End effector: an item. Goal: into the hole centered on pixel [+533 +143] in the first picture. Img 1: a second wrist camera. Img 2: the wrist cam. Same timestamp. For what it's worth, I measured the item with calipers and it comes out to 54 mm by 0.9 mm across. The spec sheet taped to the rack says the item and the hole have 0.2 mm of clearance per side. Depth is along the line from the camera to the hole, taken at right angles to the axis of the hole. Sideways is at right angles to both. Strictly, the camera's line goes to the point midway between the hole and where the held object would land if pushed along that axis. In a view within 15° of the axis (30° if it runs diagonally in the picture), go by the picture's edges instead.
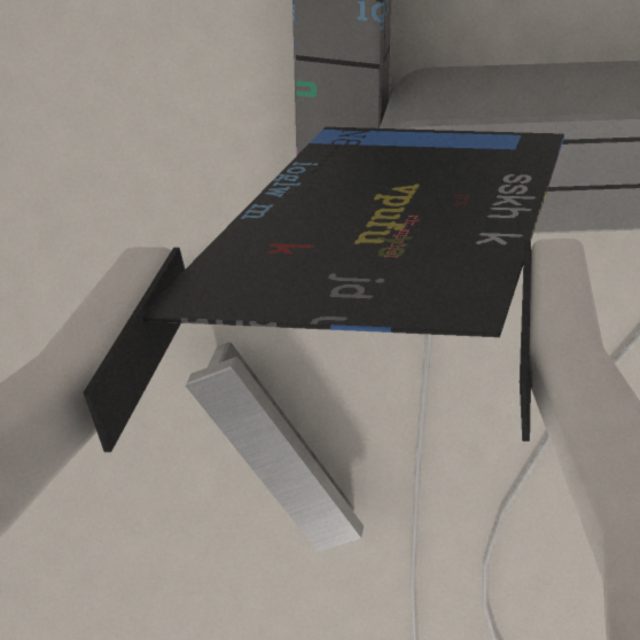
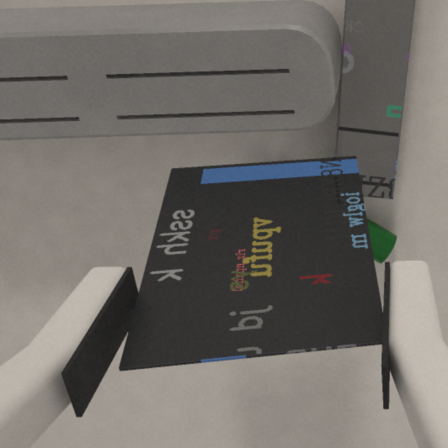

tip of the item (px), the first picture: (444, 131)
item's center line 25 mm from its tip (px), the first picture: (417, 173)
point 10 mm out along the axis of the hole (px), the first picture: (532, 161)
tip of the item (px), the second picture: (265, 163)
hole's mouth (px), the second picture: (205, 114)
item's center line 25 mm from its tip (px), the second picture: (263, 205)
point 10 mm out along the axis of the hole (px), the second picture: (198, 126)
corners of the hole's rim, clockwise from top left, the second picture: (119, 115), (290, 110), (291, 114), (120, 119)
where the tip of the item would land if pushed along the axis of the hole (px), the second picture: (272, 144)
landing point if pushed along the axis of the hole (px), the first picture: (449, 105)
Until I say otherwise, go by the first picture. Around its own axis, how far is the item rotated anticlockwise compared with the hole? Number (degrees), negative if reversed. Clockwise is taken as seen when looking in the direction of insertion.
-1
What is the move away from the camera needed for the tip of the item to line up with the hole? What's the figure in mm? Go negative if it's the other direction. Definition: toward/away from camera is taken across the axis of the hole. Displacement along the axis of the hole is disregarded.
6.9
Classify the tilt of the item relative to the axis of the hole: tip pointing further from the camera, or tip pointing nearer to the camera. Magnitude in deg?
4° further
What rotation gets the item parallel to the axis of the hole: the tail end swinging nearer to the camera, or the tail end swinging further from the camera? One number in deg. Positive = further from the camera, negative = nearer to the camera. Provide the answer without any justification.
4
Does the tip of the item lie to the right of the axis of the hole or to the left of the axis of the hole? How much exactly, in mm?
20.7 mm left
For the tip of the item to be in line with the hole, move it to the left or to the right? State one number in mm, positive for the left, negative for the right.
-20.7
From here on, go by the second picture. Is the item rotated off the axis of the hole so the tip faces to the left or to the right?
left
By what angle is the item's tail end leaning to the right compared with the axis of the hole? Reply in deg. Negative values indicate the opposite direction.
9
